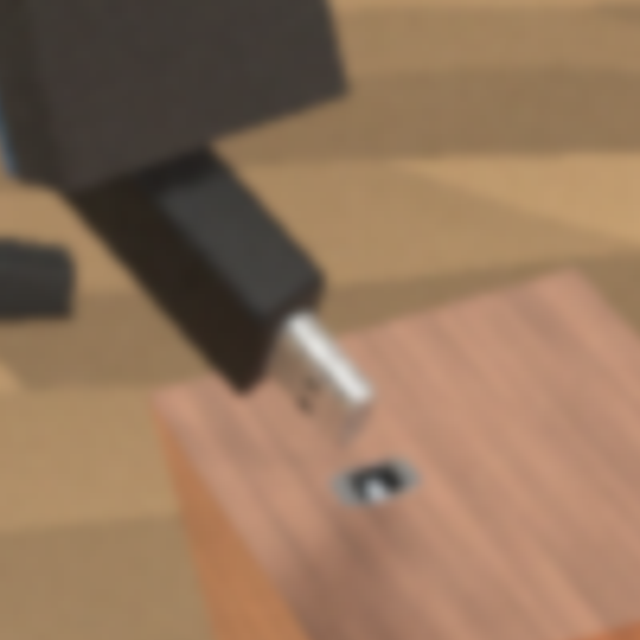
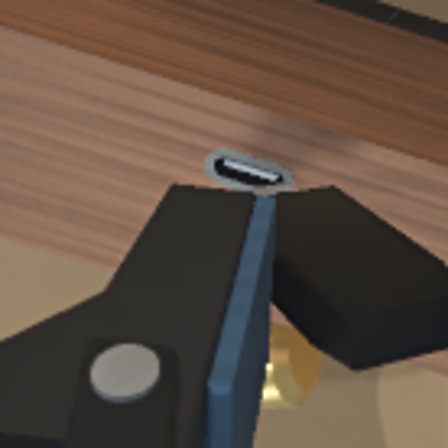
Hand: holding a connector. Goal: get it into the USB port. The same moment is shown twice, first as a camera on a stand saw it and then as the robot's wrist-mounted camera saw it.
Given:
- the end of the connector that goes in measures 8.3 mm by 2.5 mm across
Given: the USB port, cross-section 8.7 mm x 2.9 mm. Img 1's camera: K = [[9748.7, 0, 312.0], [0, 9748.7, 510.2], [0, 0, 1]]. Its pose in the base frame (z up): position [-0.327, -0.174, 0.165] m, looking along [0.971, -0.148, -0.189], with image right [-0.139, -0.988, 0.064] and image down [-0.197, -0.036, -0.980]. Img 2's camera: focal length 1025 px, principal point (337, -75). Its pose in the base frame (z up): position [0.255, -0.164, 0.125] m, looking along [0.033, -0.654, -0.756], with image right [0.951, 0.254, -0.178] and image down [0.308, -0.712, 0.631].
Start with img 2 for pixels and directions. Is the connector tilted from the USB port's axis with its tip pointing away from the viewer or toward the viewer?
Away
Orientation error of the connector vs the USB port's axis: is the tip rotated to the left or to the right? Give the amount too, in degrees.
25 degrees left
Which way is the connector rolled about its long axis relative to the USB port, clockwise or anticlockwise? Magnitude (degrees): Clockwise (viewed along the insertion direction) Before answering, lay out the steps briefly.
Across its tip, its midline runs from (256, 186) to (256, 207)
Matched to the USB port, that would run from (259, 186) to (254, 207)
So it's rolled about 14° anticlockwise
Answer: 14 degrees anticlockwise
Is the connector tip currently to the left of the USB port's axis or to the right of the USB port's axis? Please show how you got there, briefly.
Tip at (256, 197), USB port at (249, 174)
Gap along the axis ≈ 3.6 mm
Pushed straight in, it lands at (261, 178)
Its miss has a component of 13.1 px to the right
Scale that way ≈ 8.43 px/mm
Offset = 13.1 / 8.43 = 1.6 mm
Answer: Right
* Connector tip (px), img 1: (358, 423)
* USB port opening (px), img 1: (375, 482)
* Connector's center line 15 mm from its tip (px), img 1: (200, 245)
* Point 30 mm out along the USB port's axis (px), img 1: (250, 21)
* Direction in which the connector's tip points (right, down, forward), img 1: [0.65, 0.74, -0.17]
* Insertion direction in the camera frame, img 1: [0.26, 0.94, 0.23]
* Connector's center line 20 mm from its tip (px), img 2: (330, 260)
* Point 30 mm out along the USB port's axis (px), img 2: (194, 368)
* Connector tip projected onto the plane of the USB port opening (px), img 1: (373, 477)
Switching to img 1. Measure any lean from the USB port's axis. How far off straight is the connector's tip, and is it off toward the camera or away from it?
24°, toward the camera
